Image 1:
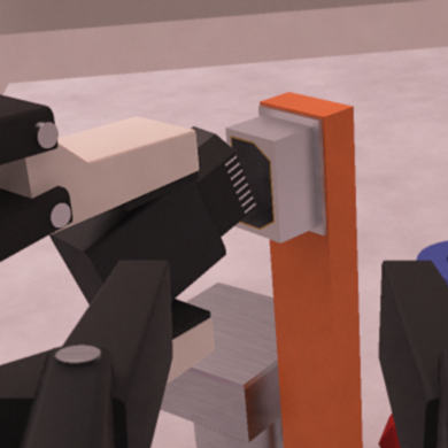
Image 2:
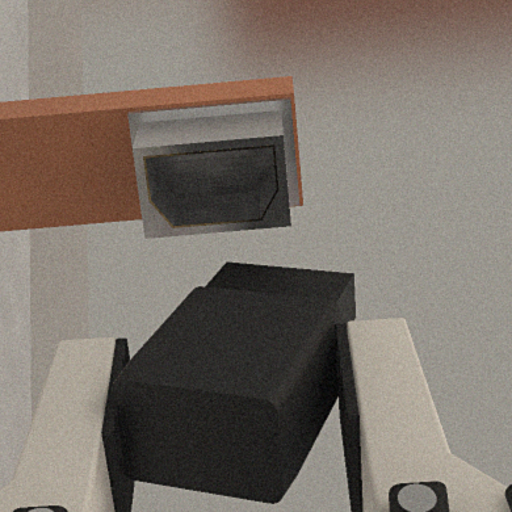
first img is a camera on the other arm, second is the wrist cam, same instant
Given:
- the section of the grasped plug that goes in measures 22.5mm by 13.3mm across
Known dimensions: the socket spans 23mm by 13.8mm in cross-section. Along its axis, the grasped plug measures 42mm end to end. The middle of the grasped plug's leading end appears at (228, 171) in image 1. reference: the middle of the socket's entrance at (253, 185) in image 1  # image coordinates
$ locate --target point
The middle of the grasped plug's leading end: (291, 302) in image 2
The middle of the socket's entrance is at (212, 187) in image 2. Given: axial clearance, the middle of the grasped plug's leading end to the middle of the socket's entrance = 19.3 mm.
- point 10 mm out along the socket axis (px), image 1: (223, 197)
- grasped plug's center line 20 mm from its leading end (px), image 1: (165, 223)
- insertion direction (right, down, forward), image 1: [0.72, -0.36, 0.59]
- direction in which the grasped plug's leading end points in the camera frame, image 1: [0.69, -0.62, 0.37]
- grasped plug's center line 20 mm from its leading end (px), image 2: (251, 360)
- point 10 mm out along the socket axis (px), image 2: (211, 210)
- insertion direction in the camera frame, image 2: [0.00, -0.33, 0.94]
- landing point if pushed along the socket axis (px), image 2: (287, 251)
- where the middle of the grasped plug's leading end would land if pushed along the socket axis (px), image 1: (288, 149)
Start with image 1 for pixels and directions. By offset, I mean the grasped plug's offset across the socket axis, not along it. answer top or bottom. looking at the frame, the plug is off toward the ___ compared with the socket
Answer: top
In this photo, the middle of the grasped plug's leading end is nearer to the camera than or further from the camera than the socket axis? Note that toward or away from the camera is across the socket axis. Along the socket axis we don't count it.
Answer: nearer
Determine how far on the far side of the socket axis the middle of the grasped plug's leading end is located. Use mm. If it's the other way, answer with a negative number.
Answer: -18.1
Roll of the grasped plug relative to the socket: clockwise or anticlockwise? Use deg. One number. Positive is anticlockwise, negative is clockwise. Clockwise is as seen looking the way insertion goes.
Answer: -1
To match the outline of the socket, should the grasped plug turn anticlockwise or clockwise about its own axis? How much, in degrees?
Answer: 1° anticlockwise
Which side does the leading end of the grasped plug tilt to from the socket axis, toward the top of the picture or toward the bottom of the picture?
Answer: up
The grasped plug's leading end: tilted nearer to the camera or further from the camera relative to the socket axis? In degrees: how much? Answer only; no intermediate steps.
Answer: 12° nearer
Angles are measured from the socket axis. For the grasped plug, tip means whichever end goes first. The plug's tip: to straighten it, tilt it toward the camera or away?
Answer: Away, by 12°.
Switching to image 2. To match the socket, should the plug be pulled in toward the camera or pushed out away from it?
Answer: Pulled in
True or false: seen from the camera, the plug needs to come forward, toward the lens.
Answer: True
